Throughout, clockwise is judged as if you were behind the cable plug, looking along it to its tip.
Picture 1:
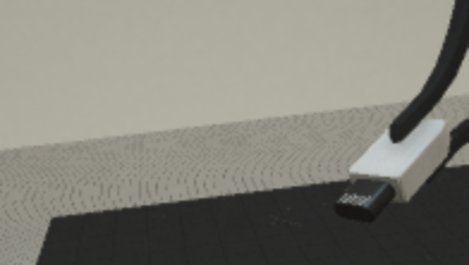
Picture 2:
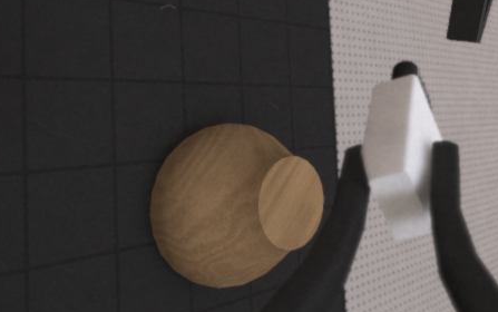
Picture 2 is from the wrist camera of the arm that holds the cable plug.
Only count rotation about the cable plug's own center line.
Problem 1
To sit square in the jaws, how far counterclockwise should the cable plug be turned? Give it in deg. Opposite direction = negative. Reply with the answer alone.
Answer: -15
